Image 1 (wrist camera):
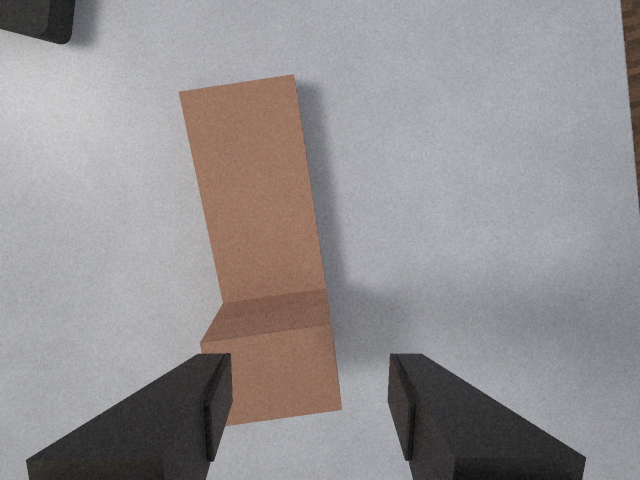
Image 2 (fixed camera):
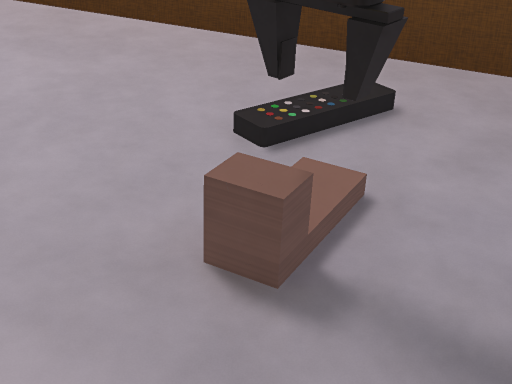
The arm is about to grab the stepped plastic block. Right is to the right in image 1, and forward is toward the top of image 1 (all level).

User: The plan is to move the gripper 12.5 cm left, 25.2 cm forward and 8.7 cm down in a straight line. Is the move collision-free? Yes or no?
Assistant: Yes
